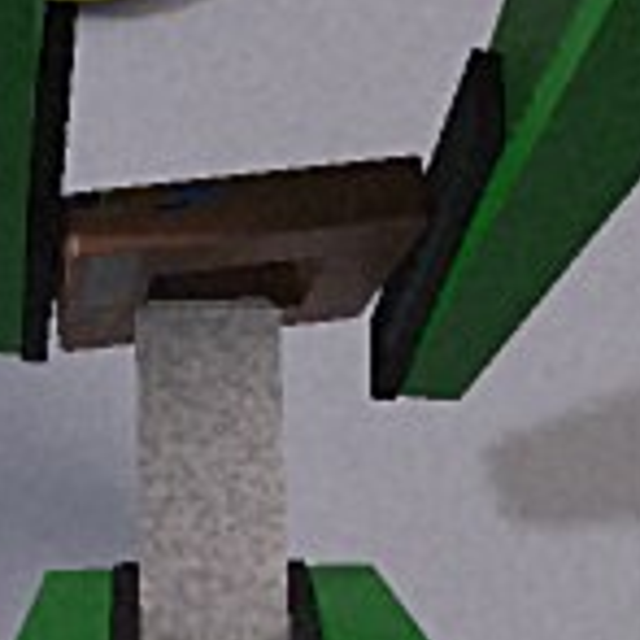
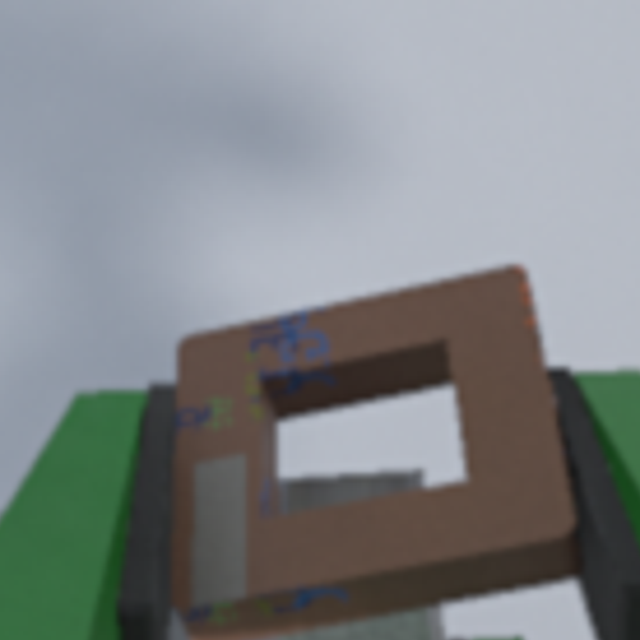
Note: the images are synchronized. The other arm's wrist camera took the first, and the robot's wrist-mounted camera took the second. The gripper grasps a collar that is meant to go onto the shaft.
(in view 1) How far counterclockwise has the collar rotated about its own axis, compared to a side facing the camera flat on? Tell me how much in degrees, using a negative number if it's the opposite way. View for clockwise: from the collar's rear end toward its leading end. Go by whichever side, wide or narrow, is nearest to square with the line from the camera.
9
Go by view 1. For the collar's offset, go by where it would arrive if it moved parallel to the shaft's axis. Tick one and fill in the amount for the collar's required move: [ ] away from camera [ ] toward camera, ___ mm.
Toward camera, 2.4 mm
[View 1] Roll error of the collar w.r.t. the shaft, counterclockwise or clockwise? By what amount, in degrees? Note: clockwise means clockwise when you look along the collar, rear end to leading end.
4 deg counterclockwise
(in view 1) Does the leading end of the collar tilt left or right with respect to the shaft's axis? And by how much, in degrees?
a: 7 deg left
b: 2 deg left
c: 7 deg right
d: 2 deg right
c
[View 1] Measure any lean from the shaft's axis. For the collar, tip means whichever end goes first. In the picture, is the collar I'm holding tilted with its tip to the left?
No
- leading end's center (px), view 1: [230, 291]
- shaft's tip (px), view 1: [204, 315]
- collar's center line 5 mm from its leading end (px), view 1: [221, 235]
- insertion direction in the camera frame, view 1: [0.02, 0.99, -0.12]
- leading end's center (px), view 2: [373, 471]
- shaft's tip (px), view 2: [346, 519]
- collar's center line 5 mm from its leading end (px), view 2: [358, 426]
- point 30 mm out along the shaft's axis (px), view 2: [291, 212]
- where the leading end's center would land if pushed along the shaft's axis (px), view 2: [377, 495]
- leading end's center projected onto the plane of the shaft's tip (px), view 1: [231, 322]
